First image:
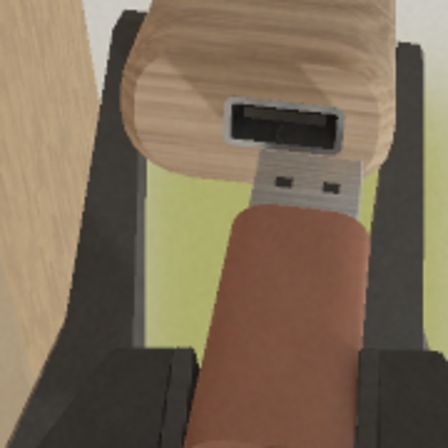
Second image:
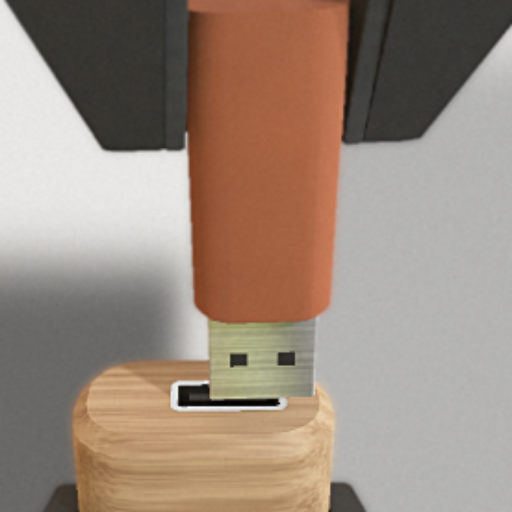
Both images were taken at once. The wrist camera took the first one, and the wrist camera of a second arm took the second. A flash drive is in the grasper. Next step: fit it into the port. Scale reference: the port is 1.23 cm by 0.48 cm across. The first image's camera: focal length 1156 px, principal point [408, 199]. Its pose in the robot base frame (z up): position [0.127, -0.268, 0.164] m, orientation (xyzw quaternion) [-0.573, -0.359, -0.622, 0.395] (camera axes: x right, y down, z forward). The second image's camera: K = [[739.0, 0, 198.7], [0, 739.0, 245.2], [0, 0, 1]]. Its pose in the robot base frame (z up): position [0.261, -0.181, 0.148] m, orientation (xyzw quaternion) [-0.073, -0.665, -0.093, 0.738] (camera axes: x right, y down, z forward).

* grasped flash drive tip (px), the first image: [310, 169]
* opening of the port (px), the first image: [283, 126]
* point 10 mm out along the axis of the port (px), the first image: [276, 172]
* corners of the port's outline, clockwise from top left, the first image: [231, 102], [338, 114], [334, 149], [229, 138]
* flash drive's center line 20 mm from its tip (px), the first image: [293, 289]
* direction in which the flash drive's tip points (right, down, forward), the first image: [0.03, -0.64, 0.77]
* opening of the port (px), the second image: [228, 395]
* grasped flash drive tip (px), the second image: [260, 387]
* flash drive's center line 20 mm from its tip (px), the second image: [262, 235]
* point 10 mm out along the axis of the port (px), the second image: [228, 323]
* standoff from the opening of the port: 3.3 mm
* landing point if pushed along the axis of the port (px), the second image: [259, 411]
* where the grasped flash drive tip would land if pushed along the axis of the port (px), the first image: [312, 154]
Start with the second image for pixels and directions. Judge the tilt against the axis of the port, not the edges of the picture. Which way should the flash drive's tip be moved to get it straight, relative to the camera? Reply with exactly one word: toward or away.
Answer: toward
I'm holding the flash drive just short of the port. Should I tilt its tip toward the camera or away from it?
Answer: Toward the camera.
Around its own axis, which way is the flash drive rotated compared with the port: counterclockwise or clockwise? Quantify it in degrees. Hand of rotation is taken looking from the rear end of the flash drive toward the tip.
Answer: 0°
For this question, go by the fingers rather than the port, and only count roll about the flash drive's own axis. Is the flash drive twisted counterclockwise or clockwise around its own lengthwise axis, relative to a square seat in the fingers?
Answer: clockwise
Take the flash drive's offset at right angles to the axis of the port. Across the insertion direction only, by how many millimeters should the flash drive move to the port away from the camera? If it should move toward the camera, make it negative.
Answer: +3.1 mm
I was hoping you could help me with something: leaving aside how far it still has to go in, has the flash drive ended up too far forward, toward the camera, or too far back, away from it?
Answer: forward
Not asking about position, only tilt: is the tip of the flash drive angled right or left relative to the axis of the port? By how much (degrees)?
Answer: 1° right
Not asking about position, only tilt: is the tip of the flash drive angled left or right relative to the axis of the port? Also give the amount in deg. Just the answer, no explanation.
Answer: 1° right
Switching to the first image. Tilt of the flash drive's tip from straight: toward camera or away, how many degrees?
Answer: Toward, 6°
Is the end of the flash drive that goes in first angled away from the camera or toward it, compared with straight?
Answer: toward
